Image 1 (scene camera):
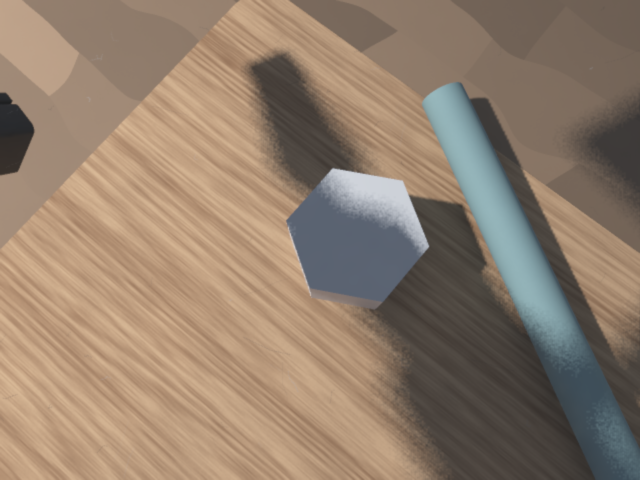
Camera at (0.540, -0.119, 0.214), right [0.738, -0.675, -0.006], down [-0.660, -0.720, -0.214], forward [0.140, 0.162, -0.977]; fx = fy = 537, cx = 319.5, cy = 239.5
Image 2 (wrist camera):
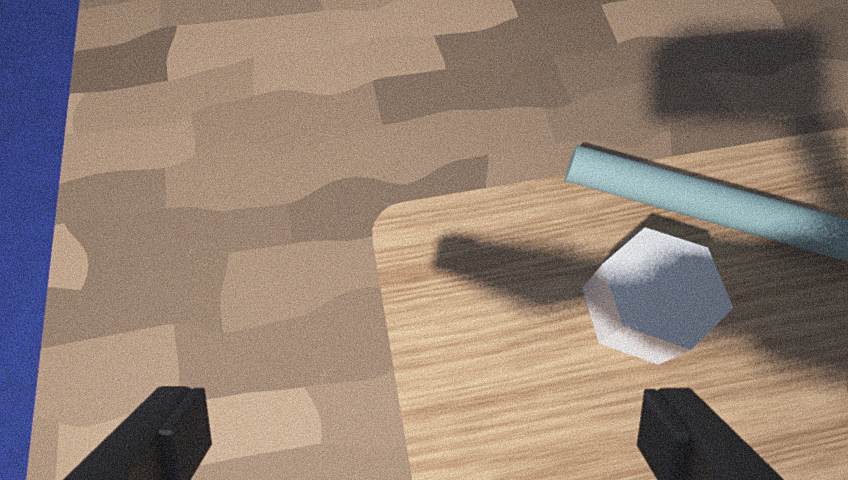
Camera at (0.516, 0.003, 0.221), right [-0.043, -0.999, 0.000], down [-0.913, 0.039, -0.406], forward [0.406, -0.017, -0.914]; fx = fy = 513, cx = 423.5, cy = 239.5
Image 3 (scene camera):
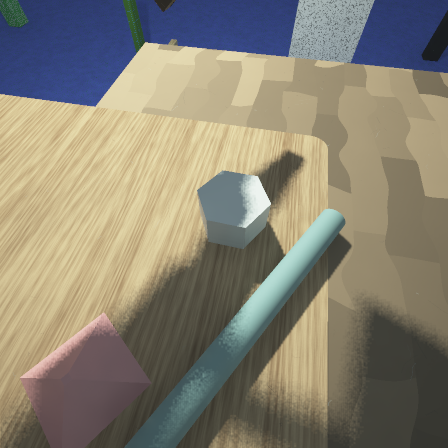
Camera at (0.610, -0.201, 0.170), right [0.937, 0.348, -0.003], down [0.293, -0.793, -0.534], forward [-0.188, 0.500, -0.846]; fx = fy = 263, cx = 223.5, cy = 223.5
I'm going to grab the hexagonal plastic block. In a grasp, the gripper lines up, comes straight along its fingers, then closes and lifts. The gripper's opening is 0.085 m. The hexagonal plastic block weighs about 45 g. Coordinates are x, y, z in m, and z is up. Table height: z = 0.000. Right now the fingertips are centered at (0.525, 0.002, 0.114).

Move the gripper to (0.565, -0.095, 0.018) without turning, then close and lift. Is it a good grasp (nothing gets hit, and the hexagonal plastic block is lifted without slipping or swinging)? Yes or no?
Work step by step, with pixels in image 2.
Open fingertips: (555, 322) and (765, 323)
Their height above the table: 0.018 m
Way in: clear.
The fingers overlap it by 0.017 m from their tips.
Width at the pads: 0.044 m
Once gripped, the pads press on it about 5° from head-on.
Weight: about 45 g
Center of mass: (651, 296)
The pads can hold that.
Answer: Yes
